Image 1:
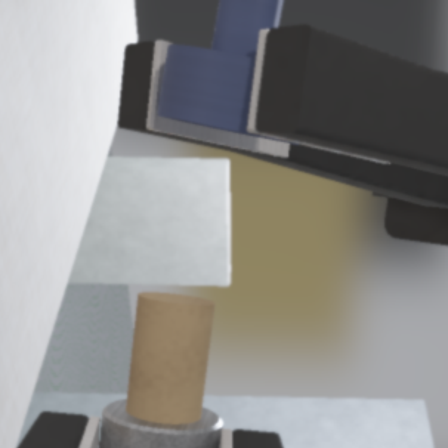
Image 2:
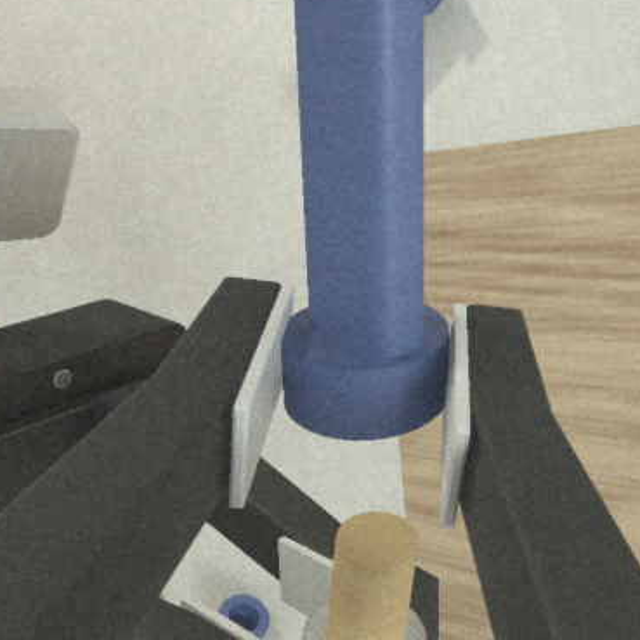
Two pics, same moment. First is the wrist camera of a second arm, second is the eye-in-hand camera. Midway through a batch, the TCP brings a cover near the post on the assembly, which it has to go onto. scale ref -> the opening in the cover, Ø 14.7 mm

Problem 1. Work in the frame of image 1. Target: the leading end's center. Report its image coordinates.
[229, 130]
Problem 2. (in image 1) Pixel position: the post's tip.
[176, 298]
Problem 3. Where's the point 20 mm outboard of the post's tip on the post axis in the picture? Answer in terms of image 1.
[190, 182]
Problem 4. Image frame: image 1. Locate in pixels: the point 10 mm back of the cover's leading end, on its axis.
[240, 68]
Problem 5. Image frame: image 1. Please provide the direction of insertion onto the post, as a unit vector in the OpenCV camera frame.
[-0.13, 0.98, 0.18]
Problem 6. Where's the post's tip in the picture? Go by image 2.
[377, 538]
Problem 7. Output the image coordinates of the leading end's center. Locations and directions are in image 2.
[367, 396]
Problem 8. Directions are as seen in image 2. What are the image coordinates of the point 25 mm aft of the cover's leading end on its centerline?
[363, 240]
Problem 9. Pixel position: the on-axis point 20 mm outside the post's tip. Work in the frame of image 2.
[390, 436]
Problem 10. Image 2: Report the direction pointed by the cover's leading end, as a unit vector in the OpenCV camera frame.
[-0.02, 0.94, 0.34]
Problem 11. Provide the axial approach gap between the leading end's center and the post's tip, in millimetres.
29
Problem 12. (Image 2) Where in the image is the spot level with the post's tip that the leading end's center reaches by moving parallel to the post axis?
[349, 552]
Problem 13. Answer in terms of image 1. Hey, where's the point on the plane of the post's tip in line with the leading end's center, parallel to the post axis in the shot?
[208, 302]
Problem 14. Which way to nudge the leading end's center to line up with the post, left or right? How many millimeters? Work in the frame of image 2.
4 mm right
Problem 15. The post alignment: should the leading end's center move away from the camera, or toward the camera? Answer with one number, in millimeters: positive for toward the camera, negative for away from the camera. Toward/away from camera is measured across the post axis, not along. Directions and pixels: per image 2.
-4
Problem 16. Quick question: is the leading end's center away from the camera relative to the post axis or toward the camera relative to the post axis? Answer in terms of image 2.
Toward
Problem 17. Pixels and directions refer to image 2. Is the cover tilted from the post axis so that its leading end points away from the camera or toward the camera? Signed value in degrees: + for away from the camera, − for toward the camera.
-1.5
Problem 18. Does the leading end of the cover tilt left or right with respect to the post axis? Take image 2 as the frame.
Right
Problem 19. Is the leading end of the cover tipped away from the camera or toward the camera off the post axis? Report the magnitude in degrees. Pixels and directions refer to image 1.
6.3° away
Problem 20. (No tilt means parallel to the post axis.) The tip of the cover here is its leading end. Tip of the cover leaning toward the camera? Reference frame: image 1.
No
